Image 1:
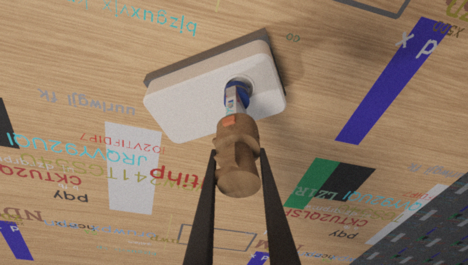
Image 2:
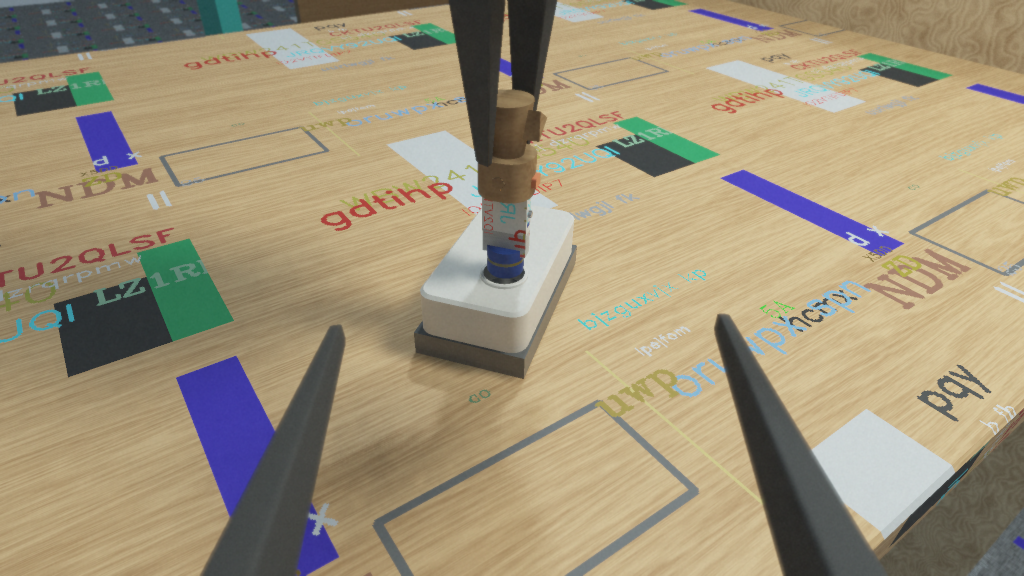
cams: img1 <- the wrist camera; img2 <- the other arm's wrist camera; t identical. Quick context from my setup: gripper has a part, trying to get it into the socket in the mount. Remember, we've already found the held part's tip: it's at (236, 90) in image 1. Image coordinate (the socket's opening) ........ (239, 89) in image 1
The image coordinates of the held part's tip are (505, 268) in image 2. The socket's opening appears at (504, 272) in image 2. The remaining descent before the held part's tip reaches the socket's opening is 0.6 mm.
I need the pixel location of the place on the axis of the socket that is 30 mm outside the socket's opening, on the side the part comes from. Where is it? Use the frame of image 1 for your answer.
(240, 119)
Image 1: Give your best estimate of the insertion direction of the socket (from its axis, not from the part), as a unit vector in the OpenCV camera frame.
[0.00, -0.67, 0.74]
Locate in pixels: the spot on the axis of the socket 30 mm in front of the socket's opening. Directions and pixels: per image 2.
(505, 208)
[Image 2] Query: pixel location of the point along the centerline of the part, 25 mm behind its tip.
(506, 216)
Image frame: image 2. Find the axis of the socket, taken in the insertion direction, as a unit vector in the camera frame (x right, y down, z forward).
[-0.02, 0.80, 0.59]
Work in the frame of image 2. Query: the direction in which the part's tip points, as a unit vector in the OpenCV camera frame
[-0.02, 0.80, 0.59]
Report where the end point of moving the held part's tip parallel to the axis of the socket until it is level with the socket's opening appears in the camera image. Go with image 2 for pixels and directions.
(505, 269)
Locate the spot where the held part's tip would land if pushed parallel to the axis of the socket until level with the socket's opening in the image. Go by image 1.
(236, 90)
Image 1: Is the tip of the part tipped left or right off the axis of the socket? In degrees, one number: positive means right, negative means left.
0.0
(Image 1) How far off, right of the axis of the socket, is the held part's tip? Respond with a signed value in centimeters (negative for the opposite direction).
-0.17
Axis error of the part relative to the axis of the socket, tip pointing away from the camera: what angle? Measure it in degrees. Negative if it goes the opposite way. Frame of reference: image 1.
0.0
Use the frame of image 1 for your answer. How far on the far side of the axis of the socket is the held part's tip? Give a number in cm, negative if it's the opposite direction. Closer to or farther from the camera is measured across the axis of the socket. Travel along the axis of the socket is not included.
0.06
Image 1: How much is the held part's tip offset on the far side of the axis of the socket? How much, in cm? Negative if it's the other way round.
0.06
